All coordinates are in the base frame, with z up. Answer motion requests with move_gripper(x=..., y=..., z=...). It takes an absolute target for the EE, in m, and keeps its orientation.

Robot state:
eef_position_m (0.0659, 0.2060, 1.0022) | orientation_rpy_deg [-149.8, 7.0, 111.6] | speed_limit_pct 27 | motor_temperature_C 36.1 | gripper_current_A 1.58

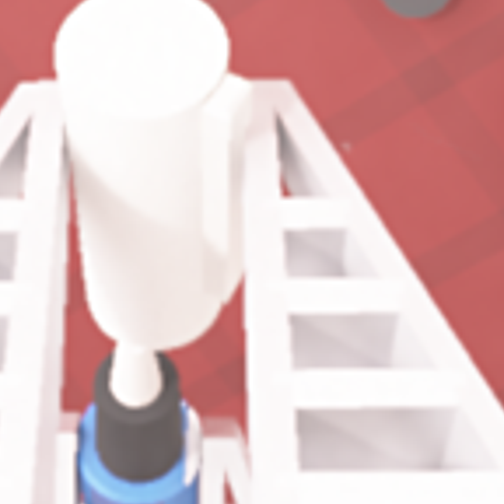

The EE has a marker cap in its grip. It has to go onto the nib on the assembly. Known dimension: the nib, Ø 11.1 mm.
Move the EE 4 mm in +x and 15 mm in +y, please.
move_gripper(x=0.0699, y=0.2210, z=1.0022)
